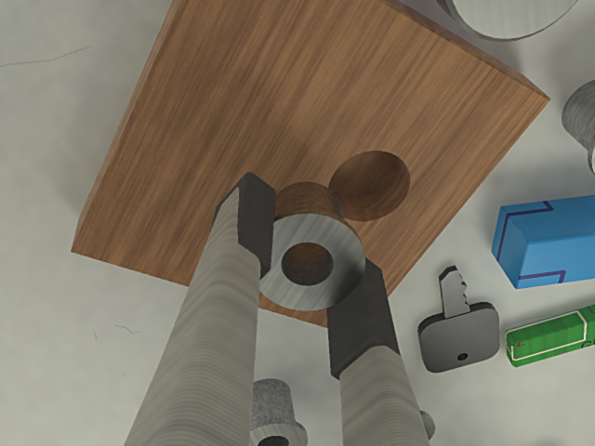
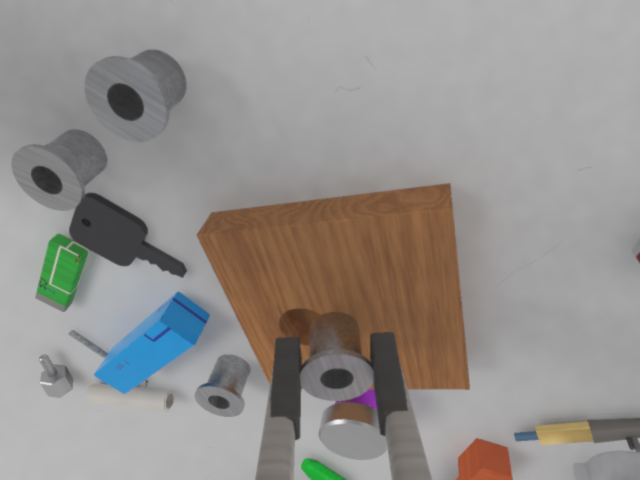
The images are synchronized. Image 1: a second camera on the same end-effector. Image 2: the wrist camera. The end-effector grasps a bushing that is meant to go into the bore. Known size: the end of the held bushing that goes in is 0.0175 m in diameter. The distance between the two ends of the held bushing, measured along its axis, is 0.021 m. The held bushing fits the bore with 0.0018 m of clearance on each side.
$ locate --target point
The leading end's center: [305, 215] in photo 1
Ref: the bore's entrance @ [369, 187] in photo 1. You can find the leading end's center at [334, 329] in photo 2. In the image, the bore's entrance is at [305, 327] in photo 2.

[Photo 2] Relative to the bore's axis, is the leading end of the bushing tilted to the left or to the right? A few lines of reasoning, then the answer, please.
Leading end at [334, 329]
20 mm back along its center line: [336, 377]
If it were straight, that would be at [324, 376]
The difference has a component of 12.0 px to the right
At about 3.17 px/mm, that's 12.0 / 3.17 = 3.8 mm
Its rear end leans asin(3.8 / 20) = 11° that way, so its leading end points to the left
Final answer: left

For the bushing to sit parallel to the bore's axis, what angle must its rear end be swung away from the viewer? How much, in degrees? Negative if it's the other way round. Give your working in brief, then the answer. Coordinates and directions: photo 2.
Leading end at [334, 329]
20 mm back along its center line: [336, 377]
If it were straight, that would be at [324, 376]
The difference has a component of 1.7 px toward the viewer
At about 1.91 px/mm, that's 1.7 / 1.91 = 0.9 mm
Its rear end leans asin(0.9 / 20) = 3° that way, so its leading end points away from the viewer
Final answer: 3

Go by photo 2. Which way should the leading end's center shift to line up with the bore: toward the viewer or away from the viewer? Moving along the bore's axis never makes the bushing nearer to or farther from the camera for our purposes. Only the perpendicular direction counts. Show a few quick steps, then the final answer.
Photo 2: leading end at [334, 329], bore at [305, 327]
Photo 1: leading end at [305, 215], bore at [369, 187]
Let g be the gap along the axis, d the offset away from photo 2's camera, and s the offset to the right in photo 2
s ≈ 10.6 mm
In photo 2 it looks -2.1 mm out along the axis: 0.76 g + 0.65 d - 0.03 s = -2.1
In photo 1 it looks -16.0 mm across the axis (right is positive): 0.98 d - 0.22 s = -16.0
Solving: g = 9.6 mm, d = -13.9 mm
Final answer: away
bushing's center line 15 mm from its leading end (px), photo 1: [306, 249]
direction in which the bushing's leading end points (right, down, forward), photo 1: [0.00, -0.49, 0.87]
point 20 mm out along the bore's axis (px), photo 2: [293, 370]
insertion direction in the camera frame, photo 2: [0.18, -0.60, 0.78]
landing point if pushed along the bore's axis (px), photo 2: [338, 310]
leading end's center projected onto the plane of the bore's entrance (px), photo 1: [299, 193]

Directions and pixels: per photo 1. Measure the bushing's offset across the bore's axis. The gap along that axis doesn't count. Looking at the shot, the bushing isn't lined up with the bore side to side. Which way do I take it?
Right

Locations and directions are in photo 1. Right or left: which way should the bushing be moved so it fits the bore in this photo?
right
